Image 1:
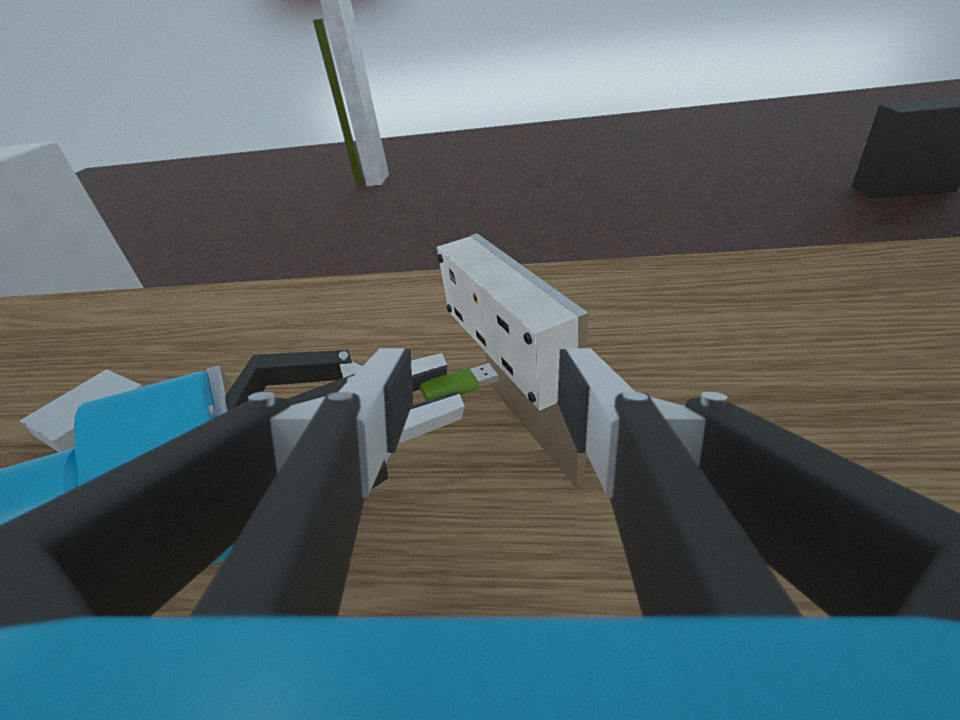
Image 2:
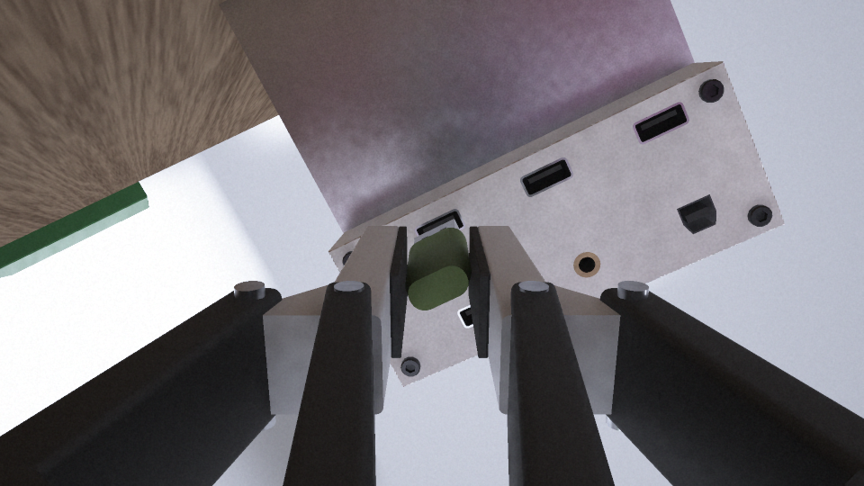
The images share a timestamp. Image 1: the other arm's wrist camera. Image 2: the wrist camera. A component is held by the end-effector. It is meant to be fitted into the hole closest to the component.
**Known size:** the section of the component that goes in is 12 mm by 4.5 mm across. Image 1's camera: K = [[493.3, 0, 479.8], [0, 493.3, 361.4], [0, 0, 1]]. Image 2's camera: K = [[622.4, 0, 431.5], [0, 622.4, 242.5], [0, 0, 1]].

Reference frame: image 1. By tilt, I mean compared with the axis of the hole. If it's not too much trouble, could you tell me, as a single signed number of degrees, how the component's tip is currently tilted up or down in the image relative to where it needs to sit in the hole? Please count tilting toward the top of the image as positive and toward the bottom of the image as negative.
-4°
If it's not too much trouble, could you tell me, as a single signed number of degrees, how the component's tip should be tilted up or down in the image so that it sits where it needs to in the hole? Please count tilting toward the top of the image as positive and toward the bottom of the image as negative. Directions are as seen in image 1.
+4°
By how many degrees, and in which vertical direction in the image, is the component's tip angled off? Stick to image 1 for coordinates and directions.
4° down
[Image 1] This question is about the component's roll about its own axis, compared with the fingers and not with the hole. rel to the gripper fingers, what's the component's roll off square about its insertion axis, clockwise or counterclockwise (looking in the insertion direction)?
counterclockwise
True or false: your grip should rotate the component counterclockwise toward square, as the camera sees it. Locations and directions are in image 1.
False
